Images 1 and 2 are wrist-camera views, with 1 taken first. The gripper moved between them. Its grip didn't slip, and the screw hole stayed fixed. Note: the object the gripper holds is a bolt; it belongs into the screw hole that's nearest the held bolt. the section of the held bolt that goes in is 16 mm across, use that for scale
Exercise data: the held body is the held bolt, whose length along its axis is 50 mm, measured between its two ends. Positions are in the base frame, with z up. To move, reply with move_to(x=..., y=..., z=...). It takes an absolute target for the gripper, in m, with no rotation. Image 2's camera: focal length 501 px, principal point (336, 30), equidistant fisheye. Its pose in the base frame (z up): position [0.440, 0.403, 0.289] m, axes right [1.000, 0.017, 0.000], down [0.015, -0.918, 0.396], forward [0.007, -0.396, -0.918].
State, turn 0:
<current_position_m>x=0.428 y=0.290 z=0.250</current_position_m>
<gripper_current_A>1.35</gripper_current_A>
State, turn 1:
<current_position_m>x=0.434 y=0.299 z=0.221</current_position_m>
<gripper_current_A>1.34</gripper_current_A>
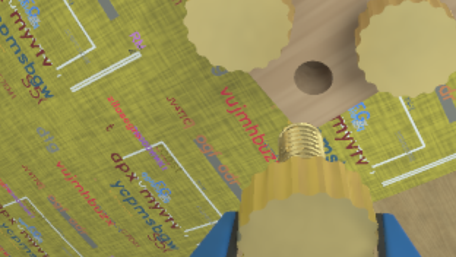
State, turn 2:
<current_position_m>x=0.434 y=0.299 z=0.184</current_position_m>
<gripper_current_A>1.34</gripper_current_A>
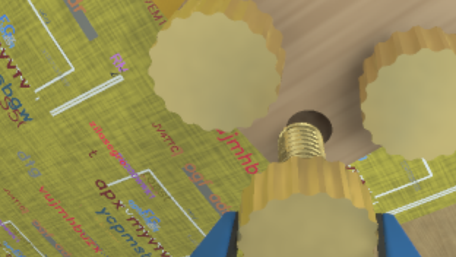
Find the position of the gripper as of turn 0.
x=0.428 y=0.290 z=0.250

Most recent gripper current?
1.34 A

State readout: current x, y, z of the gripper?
x=0.434 y=0.299 z=0.184

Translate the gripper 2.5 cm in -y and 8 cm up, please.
move_to(x=0.434, y=0.274, z=0.264)
